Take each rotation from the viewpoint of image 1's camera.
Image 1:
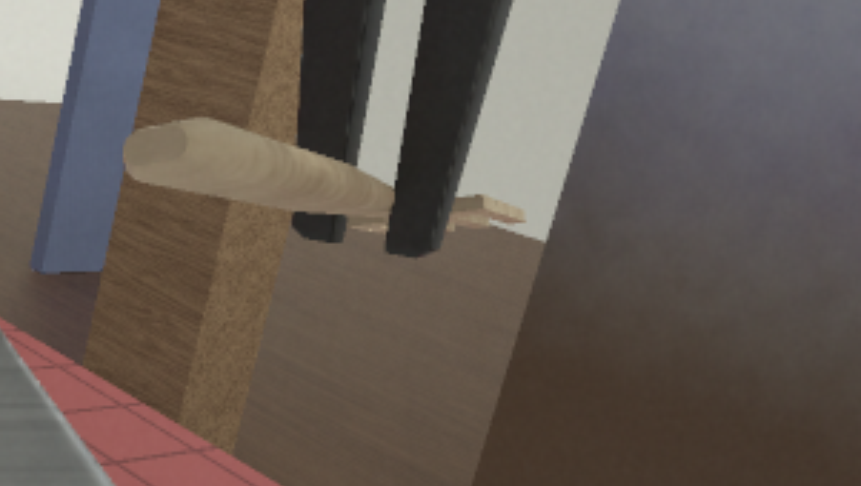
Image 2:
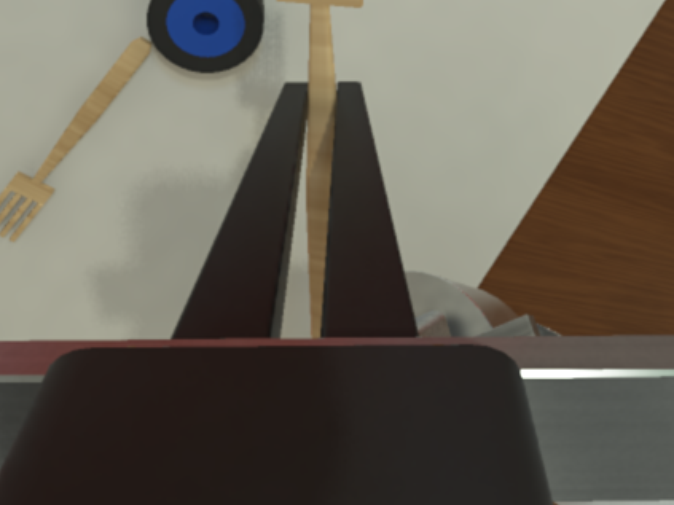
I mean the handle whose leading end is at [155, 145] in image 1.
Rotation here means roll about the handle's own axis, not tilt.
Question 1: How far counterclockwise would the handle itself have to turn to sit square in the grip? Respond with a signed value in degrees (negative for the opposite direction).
-18
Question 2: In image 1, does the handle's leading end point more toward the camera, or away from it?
Toward
